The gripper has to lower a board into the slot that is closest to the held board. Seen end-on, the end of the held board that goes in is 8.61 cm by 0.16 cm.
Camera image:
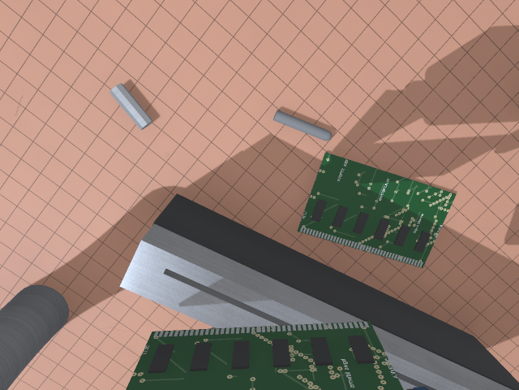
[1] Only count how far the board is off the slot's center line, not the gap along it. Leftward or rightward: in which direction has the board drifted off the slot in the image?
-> Rightward

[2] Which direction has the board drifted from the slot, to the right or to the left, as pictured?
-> It has drifted to the right.

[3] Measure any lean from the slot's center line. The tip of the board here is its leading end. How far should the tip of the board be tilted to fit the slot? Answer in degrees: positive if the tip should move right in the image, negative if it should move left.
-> -2°

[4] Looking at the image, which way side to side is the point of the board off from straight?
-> Right

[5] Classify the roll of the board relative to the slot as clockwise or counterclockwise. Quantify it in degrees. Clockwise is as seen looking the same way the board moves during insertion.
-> 30° counterclockwise

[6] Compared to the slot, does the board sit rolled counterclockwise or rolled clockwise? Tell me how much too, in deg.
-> 30° counterclockwise

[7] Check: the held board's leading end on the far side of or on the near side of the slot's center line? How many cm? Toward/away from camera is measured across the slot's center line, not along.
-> 0.12 cm to the near side

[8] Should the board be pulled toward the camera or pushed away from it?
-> pushed
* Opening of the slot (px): [258, 312]
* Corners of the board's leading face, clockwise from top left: [157, 330], [364, 321], [364, 324], [157, 334]
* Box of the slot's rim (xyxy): [165, 269, 344, 353]
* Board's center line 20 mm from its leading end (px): [261, 362]
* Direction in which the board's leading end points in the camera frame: [0.00, -0.27, 0.96]
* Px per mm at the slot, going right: 2.3
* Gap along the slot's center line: 1.30 cm
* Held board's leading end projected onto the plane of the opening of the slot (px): [259, 310]
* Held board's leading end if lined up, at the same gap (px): [259, 330]
